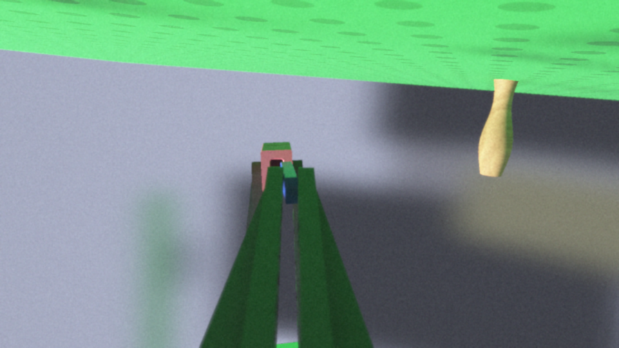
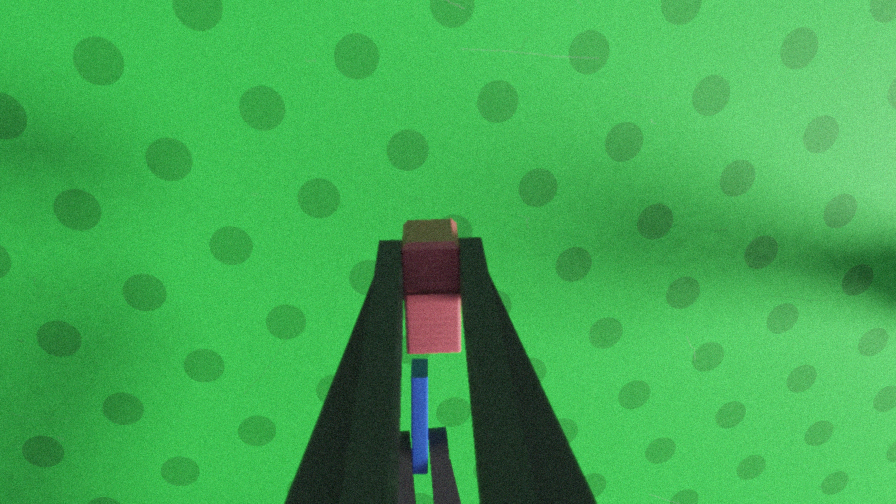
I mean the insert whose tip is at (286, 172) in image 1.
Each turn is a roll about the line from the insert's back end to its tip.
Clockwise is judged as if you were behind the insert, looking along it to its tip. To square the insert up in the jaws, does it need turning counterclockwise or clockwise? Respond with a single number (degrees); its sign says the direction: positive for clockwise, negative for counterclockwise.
4
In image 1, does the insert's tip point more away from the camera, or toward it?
Away
